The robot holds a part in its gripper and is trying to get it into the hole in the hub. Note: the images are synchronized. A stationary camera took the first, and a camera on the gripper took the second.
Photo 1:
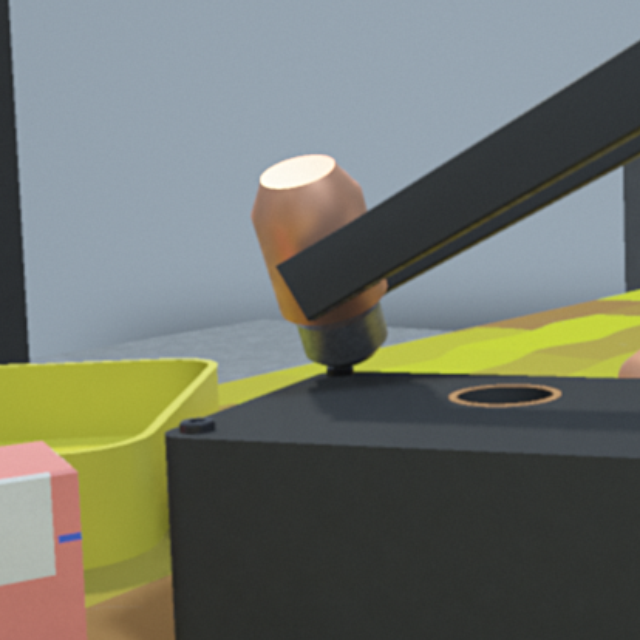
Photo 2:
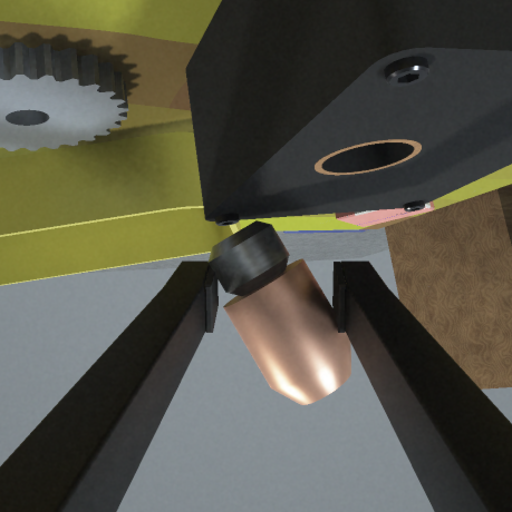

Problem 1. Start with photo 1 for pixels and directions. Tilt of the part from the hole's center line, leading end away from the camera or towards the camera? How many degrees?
Away, 22 degrees
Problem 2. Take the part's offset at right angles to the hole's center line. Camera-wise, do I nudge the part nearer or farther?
nearer
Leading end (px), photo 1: (349, 352)
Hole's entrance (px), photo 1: (505, 395)
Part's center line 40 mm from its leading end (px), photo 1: (302, 186)
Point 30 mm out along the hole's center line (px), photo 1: (501, 242)
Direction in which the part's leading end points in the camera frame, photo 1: [0.16, 0.87, 0.46]
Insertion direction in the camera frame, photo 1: [0.02, 1.00, 0.08]
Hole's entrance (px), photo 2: (367, 158)
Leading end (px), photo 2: (234, 233)
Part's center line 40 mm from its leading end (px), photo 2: (318, 374)
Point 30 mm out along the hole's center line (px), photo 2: (397, 306)
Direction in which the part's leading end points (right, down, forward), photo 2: [-0.51, -0.86, 0.05]
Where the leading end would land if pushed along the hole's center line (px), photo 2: (231, 213)
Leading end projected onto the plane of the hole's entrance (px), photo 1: (350, 375)
